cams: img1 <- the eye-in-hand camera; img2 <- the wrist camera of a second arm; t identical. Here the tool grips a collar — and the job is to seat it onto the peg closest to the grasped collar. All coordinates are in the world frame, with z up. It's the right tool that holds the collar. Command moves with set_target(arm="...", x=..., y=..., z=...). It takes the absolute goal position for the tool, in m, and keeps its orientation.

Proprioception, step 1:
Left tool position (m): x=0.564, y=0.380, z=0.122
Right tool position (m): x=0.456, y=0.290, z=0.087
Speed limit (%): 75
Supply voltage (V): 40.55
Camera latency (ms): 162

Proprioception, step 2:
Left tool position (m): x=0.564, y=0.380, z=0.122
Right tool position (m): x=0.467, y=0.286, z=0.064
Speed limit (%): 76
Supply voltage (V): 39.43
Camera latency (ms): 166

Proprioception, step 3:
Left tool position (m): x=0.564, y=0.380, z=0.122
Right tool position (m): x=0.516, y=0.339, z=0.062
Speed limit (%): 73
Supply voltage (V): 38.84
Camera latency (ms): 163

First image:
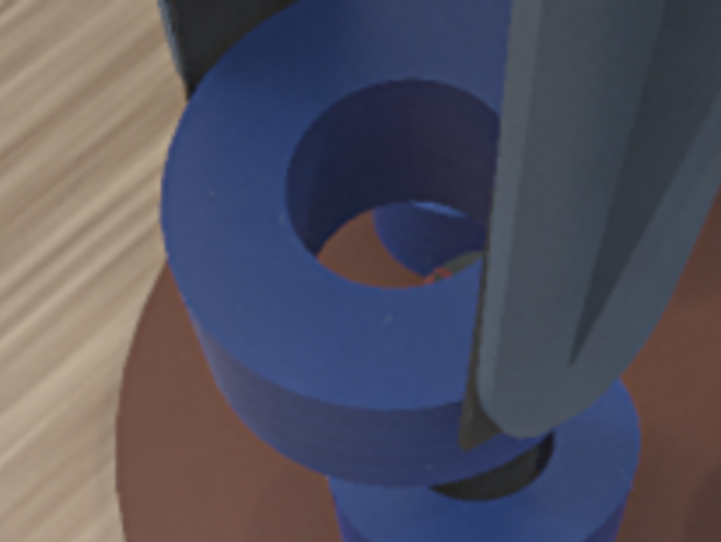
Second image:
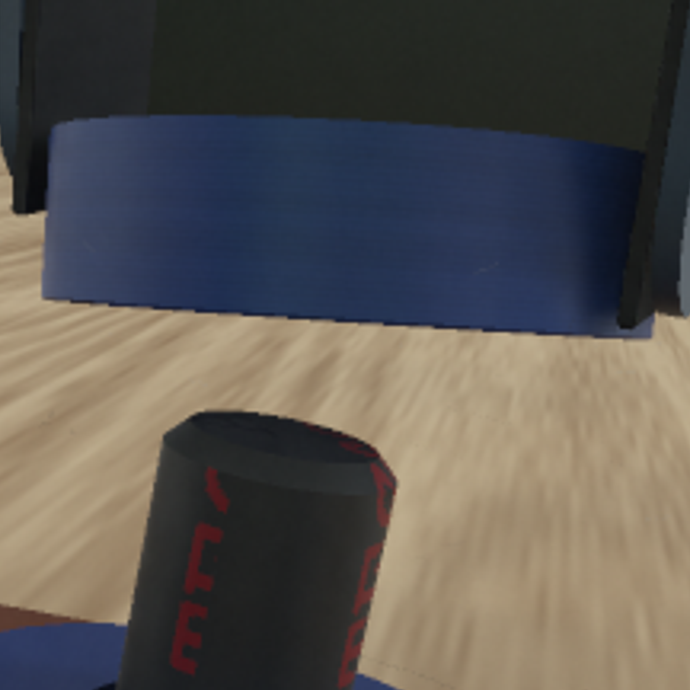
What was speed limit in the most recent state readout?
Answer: 73%
